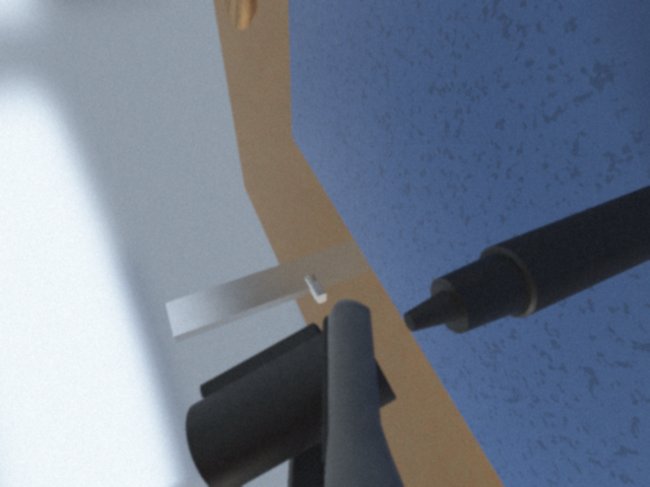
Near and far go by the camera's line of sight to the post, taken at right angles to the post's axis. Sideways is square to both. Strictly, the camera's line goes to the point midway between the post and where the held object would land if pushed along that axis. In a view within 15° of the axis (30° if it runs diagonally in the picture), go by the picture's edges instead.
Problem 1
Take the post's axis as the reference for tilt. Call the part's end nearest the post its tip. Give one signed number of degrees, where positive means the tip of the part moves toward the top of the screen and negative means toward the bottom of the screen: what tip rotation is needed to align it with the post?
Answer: -6
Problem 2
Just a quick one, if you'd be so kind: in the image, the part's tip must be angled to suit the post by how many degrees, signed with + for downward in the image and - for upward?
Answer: +6°
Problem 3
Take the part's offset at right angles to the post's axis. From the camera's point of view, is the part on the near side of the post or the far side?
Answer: The far side.
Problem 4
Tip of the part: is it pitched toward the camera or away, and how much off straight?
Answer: Toward, 17°
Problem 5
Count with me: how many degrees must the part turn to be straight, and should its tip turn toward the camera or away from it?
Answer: 17 degrees, away from the camera.
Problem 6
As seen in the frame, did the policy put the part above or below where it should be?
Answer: Below
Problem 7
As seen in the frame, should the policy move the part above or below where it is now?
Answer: Above
